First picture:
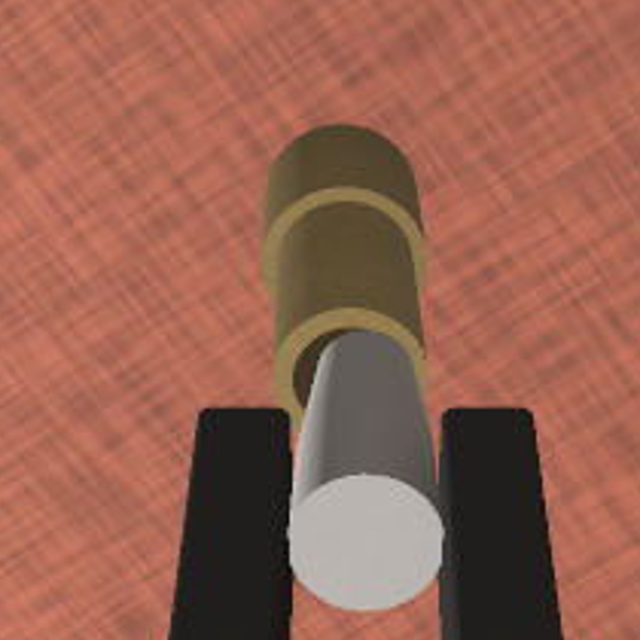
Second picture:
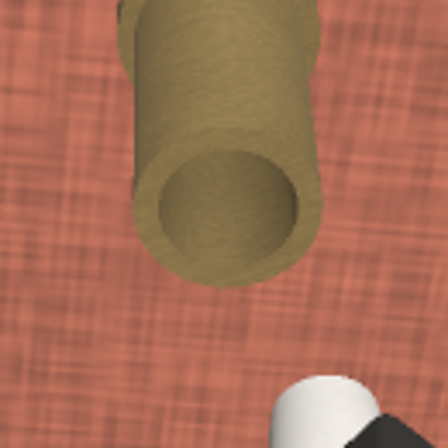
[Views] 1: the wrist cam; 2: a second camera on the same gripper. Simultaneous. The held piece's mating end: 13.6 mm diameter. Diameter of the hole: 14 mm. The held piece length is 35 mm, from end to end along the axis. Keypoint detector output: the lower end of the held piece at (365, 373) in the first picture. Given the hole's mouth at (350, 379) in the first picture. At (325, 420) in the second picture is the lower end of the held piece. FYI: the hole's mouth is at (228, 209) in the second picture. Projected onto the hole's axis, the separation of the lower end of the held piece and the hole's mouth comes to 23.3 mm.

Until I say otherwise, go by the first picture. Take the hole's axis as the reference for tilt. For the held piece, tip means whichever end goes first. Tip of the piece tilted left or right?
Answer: Right
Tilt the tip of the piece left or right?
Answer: Left
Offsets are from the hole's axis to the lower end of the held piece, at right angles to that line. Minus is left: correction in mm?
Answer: -1.8 mm
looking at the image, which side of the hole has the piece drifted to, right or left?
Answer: right
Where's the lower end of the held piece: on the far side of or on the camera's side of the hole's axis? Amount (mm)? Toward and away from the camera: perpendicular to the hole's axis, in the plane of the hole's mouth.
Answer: Camera's side, 12.0 mm
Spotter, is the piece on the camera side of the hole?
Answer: Yes
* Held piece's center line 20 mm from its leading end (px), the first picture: (365, 464)
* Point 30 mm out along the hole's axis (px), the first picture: (356, 503)
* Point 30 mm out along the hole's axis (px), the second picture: (238, 391)
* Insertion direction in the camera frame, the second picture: [-0.07, -0.59, 0.80]
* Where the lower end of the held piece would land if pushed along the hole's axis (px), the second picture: (310, 280)
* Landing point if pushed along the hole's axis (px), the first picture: (360, 287)
